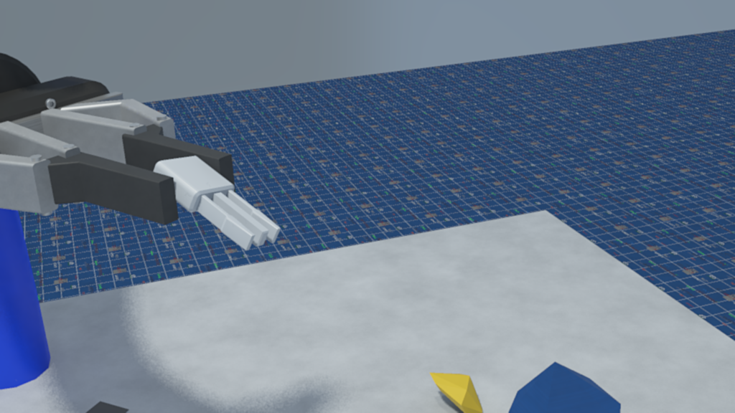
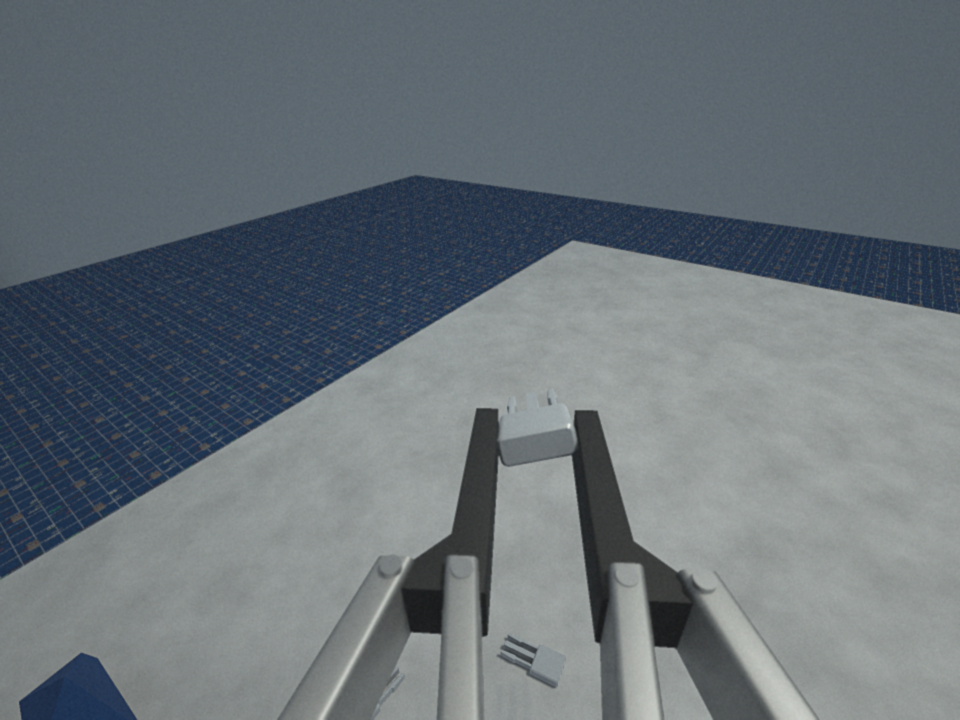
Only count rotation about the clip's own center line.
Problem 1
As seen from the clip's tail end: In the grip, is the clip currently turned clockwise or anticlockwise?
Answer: Anticlockwise
